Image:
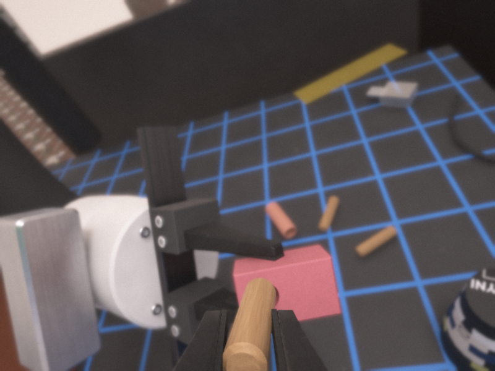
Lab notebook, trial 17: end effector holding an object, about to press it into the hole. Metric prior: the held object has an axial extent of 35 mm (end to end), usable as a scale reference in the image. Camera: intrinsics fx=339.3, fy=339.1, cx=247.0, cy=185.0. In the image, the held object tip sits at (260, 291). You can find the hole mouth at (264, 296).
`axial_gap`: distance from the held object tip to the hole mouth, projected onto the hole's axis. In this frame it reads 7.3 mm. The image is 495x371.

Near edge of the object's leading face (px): (259, 280)
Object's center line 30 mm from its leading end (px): (246, 353)
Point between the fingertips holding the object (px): (249, 319)
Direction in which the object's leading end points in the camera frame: [0.13, -0.09, 0.99]
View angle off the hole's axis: 20 deg
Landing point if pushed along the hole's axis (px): (259, 282)
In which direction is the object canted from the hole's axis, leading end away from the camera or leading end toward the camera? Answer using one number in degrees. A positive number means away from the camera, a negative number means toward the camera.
-2
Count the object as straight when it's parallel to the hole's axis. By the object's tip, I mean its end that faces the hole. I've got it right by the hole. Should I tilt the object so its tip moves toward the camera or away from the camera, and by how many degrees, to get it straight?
Tip away from the camera, 2°
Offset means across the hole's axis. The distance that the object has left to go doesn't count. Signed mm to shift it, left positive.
-0.9 mm
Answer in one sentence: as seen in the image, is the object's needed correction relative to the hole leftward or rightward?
Its needed correction is rightward.
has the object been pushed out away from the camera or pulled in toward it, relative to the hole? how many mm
pulled in toward the camera, 4.4 mm
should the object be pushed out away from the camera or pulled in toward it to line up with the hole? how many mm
pushed out away from the camera, 4.4 mm
